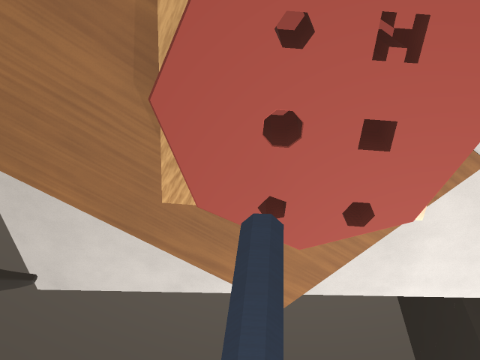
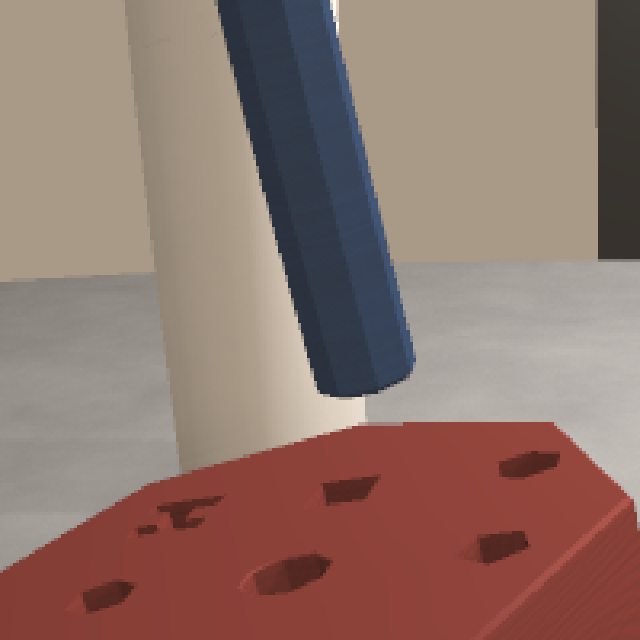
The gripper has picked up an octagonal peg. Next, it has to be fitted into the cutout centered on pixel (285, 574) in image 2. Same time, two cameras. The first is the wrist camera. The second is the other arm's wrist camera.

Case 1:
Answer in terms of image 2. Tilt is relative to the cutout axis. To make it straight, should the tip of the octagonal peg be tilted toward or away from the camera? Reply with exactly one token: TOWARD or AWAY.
TOWARD
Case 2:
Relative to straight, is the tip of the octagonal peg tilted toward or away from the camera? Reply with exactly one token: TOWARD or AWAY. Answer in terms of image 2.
AWAY
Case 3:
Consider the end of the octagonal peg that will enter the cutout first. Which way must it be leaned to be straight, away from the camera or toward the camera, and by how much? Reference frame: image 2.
Toward the camera, 3°
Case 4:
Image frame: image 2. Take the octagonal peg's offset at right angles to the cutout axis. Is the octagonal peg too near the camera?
Yes
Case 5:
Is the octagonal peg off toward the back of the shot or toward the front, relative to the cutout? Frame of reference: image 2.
Toward the front
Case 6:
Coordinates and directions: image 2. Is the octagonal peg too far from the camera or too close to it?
Too close to the camera, by 17.4 mm.
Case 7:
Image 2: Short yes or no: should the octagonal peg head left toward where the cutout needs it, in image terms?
Yes
